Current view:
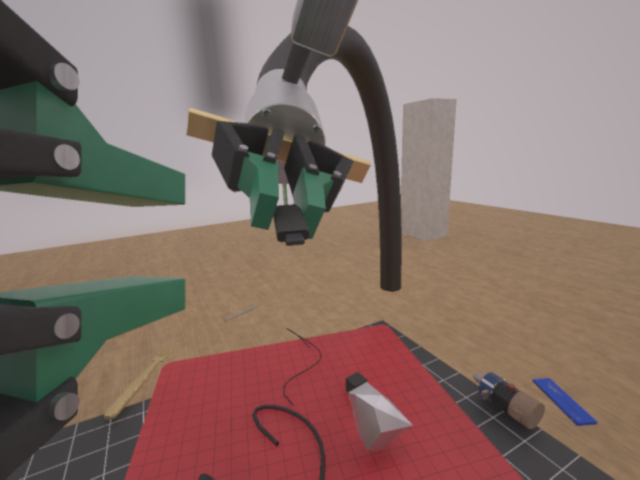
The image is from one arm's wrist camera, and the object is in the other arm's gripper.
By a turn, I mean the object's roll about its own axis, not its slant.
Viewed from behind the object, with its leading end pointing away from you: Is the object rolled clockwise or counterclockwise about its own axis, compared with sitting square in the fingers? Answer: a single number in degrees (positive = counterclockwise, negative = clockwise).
-19
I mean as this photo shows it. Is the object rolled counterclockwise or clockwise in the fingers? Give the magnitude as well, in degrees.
counterclockwise, 19 deg
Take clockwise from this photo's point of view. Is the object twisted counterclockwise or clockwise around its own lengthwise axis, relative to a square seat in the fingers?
counterclockwise
